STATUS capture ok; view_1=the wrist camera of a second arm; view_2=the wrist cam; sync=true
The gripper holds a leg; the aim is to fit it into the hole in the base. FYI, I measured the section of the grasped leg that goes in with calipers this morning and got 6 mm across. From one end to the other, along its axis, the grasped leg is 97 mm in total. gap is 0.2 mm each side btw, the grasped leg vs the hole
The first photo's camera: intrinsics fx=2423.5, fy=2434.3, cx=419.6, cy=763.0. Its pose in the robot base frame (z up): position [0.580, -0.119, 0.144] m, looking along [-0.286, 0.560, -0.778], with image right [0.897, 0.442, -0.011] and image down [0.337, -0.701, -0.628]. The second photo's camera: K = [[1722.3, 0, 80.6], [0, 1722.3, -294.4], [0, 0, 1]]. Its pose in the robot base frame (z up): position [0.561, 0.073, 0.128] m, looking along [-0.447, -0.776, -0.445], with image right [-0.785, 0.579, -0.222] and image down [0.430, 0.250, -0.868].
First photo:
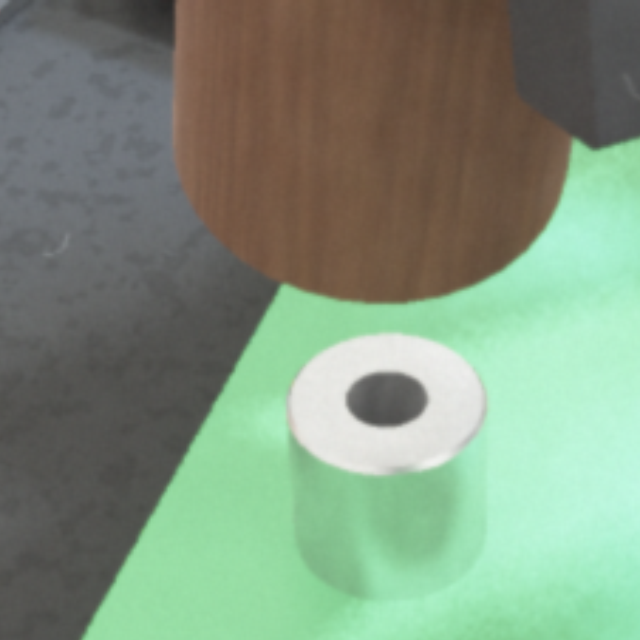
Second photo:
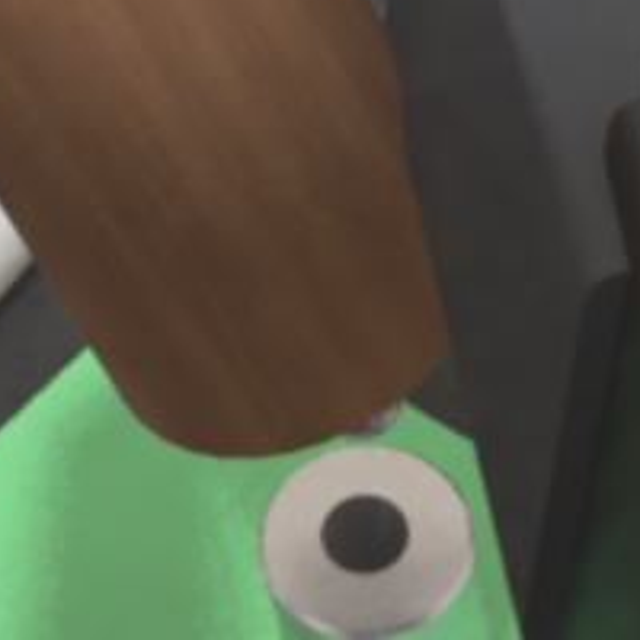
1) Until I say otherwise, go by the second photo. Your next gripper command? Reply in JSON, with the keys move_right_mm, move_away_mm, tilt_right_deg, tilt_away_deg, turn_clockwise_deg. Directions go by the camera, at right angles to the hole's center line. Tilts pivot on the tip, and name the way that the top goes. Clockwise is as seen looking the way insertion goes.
{"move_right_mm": -2.1, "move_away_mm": -0.8, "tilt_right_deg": 14, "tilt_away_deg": -1, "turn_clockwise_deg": 0}
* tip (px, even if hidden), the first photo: (359, 264)
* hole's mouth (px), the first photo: (386, 399)
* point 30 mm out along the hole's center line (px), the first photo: (376, 64)
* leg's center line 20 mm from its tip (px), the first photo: (378, 74)
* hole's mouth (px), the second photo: (364, 533)
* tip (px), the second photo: (366, 405)
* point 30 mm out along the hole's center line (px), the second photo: (295, 228)
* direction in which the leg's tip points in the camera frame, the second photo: [0.45, 0.80, 0.40]
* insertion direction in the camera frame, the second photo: [0.22, 0.87, 0.45]
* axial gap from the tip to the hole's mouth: 11.9 mm
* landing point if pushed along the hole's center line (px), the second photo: (391, 518)
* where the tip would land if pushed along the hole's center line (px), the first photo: (364, 386)
